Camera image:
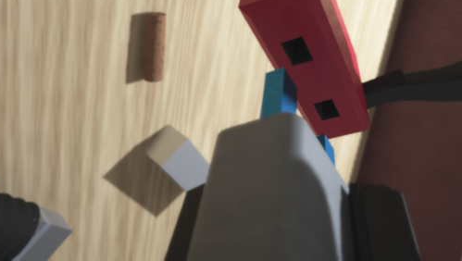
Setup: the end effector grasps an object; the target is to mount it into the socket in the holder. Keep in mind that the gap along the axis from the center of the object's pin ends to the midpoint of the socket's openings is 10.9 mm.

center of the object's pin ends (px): [303, 113]
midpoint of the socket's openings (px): [313, 83]
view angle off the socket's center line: 46.4°
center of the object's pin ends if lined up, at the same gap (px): [315, 119]
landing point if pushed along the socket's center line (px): [302, 77]
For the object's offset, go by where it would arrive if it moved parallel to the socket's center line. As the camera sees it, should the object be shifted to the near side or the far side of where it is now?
the far side
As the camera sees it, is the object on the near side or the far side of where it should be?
the near side
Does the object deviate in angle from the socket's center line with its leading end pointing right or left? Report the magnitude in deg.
0.9° right
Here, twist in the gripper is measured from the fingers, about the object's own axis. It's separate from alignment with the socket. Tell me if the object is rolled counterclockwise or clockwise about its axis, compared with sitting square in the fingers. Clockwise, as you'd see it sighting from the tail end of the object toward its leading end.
counterclockwise
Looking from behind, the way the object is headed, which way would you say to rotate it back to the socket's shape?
Clockwise.
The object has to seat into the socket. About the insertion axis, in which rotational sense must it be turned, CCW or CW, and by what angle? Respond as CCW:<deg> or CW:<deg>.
CW:2.5
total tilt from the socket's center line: 2.3°
